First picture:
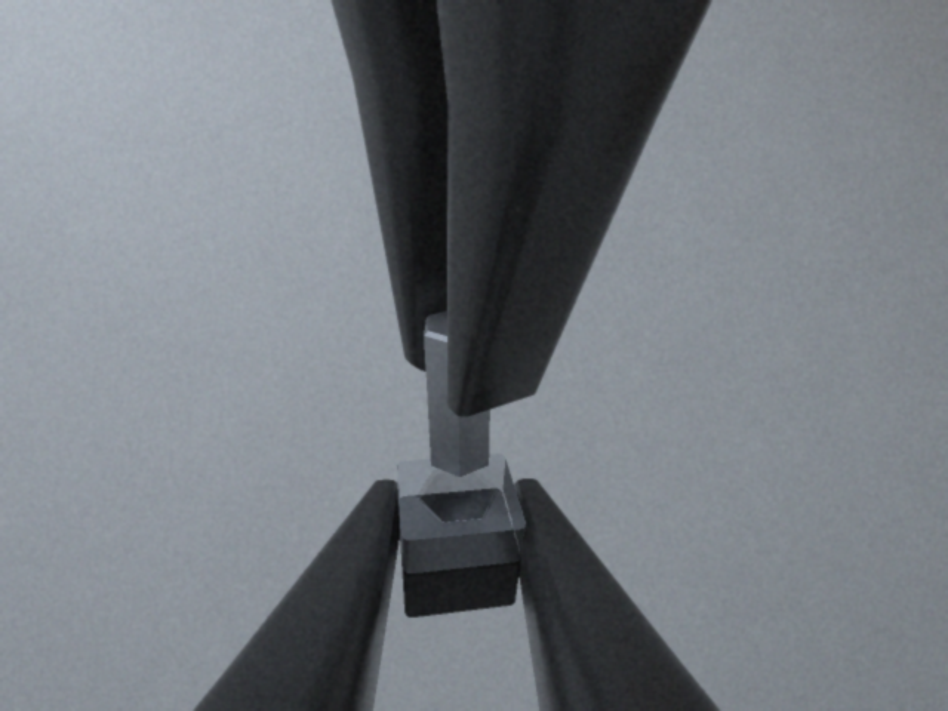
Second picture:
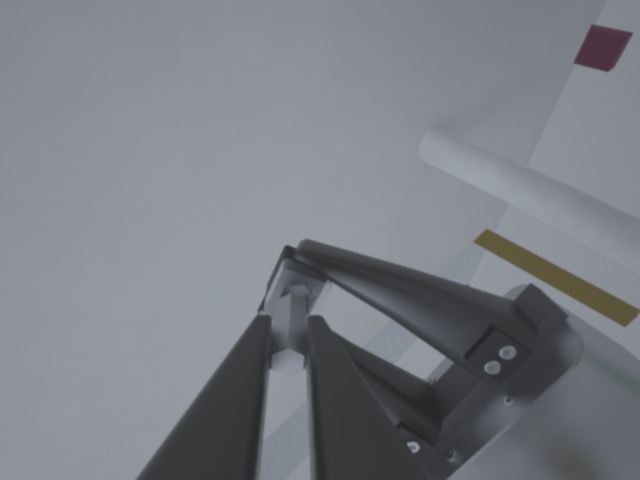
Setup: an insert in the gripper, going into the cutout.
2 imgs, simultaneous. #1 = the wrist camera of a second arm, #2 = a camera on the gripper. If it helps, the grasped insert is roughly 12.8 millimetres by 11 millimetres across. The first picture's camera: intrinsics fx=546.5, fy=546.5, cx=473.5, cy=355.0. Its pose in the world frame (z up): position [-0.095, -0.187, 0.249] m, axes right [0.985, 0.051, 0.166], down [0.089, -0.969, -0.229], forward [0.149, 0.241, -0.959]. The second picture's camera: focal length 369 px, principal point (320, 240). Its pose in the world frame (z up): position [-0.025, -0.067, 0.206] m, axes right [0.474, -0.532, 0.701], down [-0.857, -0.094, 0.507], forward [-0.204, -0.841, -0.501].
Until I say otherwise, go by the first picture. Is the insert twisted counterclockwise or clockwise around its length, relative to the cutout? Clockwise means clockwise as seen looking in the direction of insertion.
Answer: Counterclockwise
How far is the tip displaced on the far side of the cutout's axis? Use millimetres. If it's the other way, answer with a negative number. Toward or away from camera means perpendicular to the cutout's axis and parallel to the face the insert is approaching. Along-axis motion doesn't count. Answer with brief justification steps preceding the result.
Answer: The first picture: tip at (460, 456), cutout at (457, 492)
The second picture: tip at (290, 306), cutout at (297, 300)
Let g be the gap along the axis, d the offset away from the first picture's camera, and s the offset to the right in the first picture
s ≈ 0.2 mm
In the first picture it looks 6.8 mm out along the axis: 0.7 g + 0.71 d = 6.8
In the second picture it looks 2.1 mm out along the axis: 0.53 g - 0.46 d - 0.71 s = 2.1
Solving: g = 6.8 mm, d = 2.9 mm
So: 2.9
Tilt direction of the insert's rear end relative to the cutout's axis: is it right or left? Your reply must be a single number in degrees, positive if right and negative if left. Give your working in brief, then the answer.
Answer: Tip at (460, 456)
10 mm back along its center line: (459, 416)
If it were straight, that would be at (461, 416)
The difference has a component of 2.1 px left
At about 5.37 px/mm, that's 2.1 / 5.37 = 0.4 mm
Its rear end leans asin(0.4 / 10) = 2° that way, so its tip points right
So: -2
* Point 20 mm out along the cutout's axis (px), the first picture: (460, 411)
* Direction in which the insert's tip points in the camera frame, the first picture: [0.00, 0.86, 0.52]
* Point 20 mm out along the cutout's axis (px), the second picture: (297, 331)
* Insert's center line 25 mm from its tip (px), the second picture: (288, 352)
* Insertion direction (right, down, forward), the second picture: [-0.06, -0.39, 0.92]
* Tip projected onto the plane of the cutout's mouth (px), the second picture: (291, 297)
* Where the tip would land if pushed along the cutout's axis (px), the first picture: (459, 482)
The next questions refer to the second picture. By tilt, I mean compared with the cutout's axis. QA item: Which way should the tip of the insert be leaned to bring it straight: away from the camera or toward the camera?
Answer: The tip should be leaned 2° away from the camera.
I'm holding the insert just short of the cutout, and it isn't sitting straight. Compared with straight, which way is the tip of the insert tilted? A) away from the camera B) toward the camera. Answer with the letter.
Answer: B
